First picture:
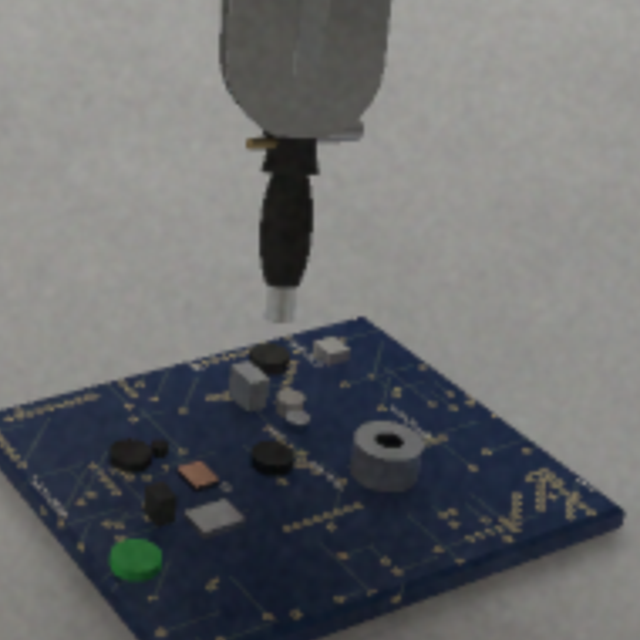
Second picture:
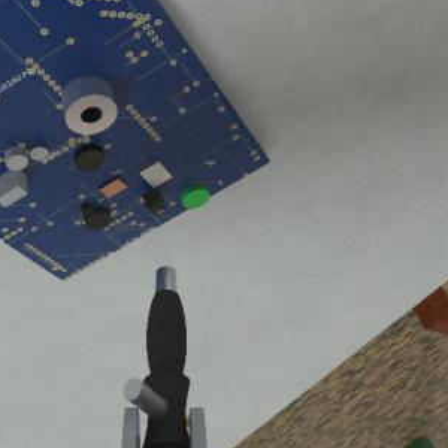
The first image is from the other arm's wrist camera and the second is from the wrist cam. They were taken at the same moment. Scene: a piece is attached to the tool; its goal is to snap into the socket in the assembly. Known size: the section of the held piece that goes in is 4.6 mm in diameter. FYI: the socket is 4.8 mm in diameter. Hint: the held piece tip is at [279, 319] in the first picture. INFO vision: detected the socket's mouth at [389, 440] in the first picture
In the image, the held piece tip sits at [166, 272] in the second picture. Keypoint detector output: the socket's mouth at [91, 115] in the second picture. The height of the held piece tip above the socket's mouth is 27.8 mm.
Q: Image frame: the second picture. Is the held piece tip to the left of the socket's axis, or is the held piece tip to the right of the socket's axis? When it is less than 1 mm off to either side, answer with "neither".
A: right
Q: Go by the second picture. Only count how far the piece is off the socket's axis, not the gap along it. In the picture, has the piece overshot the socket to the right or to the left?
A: It has overshot to the right.
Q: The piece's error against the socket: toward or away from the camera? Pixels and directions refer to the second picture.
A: Away
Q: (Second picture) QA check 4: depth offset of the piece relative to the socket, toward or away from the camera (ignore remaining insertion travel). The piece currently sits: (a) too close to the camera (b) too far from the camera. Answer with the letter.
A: b
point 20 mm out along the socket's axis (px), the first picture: [407, 338]
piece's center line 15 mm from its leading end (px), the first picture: [286, 222]
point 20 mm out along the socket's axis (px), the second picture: [109, 183]
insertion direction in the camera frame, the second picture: [-0.26, -0.62, 0.74]
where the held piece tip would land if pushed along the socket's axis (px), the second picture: [136, 175]
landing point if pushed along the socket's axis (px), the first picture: [260, 467]
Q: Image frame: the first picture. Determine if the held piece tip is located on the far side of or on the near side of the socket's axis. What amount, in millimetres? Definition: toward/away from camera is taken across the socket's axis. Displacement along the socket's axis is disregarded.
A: 14 mm to the near side
